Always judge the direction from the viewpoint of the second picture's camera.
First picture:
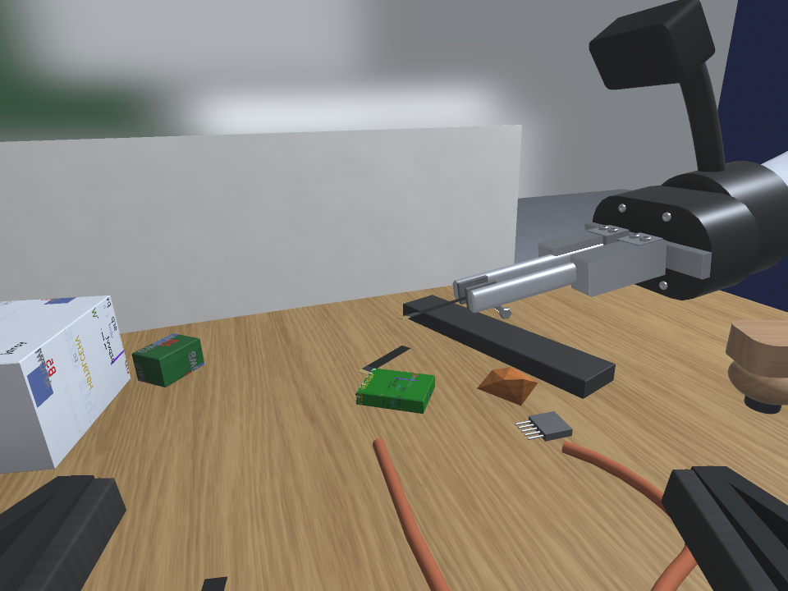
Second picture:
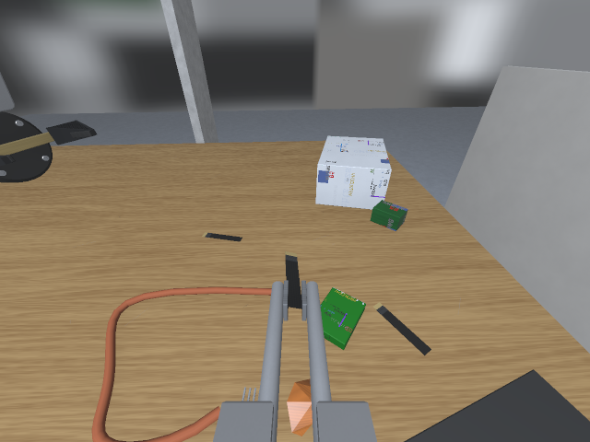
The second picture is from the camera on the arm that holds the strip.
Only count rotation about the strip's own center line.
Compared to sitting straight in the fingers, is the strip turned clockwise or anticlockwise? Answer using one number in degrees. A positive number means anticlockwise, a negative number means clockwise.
-16.4
